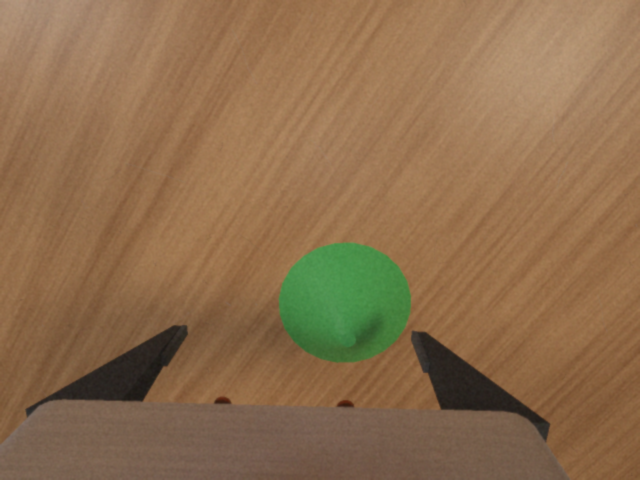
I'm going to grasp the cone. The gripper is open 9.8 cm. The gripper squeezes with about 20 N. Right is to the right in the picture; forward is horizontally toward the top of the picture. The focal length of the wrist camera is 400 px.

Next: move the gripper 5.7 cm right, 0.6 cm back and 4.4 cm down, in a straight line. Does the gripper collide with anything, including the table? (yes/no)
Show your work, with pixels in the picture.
Path of the gripper's tip: [299, 332] to [409, 302]
Height above the table: 4.6 cm to 0.3 cm
After 5.8 cm, a finger hits the cone at [296, 308].
Answer: yes
